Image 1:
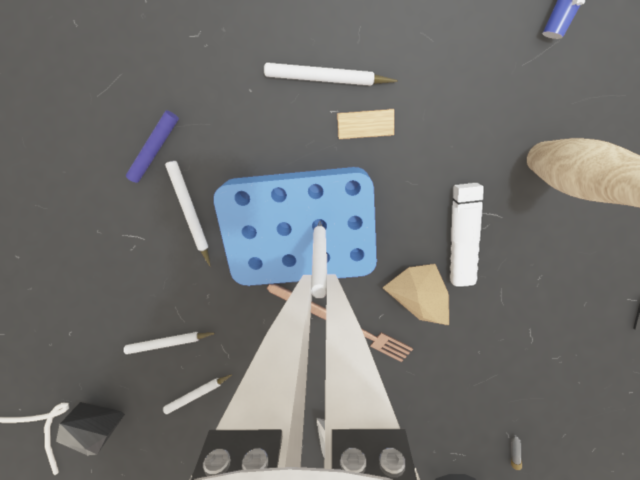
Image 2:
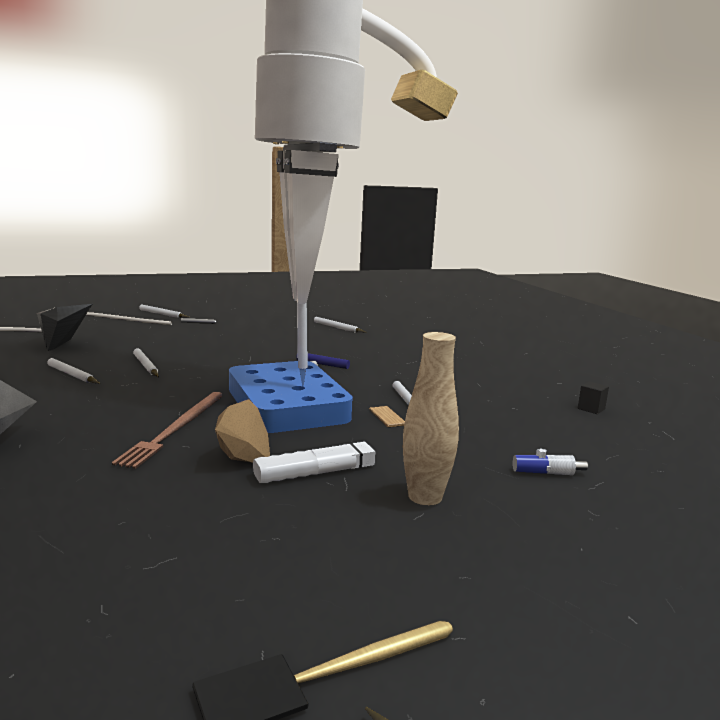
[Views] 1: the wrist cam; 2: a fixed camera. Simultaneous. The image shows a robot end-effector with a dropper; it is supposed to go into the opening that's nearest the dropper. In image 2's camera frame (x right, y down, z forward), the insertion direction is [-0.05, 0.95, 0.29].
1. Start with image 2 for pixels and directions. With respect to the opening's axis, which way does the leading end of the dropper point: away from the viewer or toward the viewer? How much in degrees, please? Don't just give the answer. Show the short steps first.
If it were straight, the dropper would be seen about 70° from end-on
It's seen about 69° from end-on
Its back end leans 70 - 69 = 1° toward the viewer, so its leading end points away from the viewer
Final answer: 1° away
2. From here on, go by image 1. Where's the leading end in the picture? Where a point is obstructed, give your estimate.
(319, 221)
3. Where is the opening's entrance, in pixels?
(319, 226)
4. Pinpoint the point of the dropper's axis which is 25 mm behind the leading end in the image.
(319, 235)
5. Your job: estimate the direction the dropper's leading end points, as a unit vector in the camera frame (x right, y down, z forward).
[-0.01, -0.43, 0.90]
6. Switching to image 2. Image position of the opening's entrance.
(298, 388)
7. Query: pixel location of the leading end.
(302, 386)
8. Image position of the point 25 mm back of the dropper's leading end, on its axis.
(302, 359)
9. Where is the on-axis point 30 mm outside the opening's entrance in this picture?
(298, 355)
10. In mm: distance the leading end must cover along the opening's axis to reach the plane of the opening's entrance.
1.6 mm
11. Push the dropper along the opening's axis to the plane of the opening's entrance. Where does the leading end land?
(302, 387)
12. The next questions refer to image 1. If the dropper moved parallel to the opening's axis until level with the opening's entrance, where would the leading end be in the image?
(319, 220)
